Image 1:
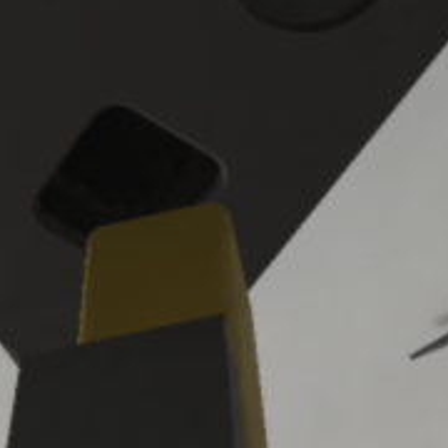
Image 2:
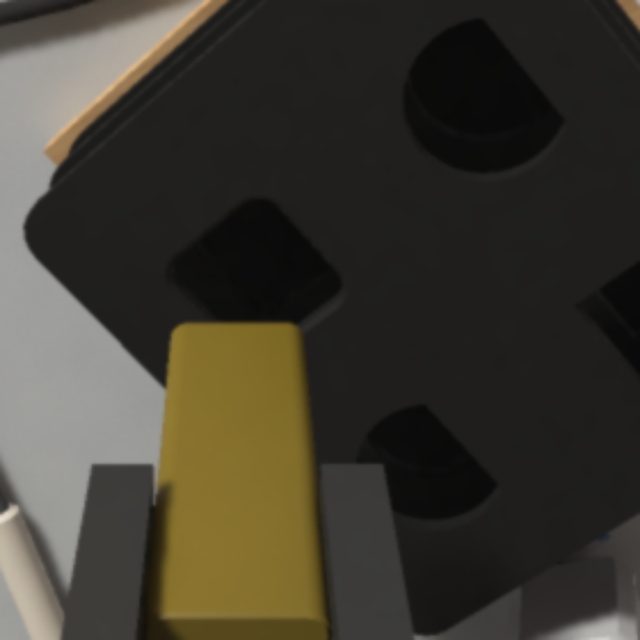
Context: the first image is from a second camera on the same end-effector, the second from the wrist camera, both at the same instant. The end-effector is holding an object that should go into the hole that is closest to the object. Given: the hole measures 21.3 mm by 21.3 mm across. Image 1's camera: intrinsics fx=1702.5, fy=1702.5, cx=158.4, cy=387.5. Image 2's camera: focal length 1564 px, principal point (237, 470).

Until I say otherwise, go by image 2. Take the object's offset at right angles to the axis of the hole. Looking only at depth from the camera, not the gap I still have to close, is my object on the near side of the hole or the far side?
It's on the far side.
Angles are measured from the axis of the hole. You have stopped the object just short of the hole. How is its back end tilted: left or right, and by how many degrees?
Right, 6°
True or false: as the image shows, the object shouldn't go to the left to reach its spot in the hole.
False
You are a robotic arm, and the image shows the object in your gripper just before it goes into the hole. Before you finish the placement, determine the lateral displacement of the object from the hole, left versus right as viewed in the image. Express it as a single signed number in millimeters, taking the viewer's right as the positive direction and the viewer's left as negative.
+1 mm
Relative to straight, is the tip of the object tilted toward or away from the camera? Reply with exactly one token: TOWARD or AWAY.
AWAY
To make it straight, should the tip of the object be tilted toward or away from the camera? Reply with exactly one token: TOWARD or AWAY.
TOWARD
